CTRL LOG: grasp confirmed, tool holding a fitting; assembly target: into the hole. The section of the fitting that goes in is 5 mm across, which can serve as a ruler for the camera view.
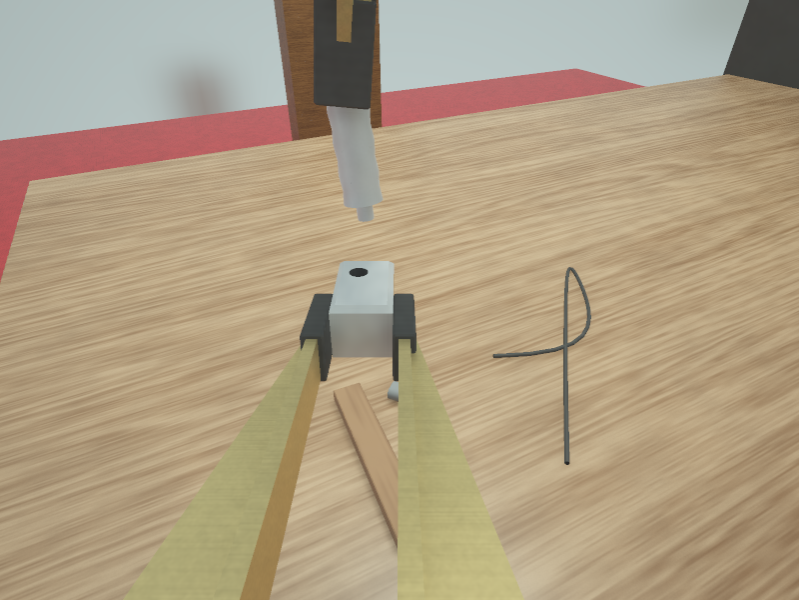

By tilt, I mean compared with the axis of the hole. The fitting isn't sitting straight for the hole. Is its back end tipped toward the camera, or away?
Away
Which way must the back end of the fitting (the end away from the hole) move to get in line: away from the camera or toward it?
Toward it
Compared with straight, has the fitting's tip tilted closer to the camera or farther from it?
Closer to the camera.
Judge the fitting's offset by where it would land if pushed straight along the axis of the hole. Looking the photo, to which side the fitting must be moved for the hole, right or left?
Left
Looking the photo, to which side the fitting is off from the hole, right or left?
Right
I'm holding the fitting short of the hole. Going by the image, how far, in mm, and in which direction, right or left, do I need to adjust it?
3 mm, left
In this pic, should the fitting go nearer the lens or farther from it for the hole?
Nearer
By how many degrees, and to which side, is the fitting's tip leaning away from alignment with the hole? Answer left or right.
7 degrees, right
